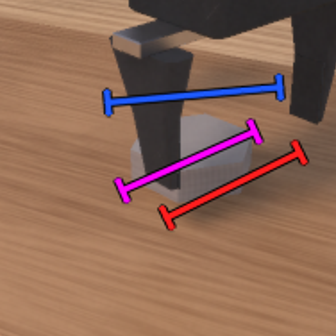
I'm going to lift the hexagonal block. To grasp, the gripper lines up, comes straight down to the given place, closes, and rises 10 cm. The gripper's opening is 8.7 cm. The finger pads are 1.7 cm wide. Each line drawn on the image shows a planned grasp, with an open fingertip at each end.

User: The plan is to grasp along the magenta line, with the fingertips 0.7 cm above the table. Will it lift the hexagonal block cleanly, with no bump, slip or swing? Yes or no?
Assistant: Yes
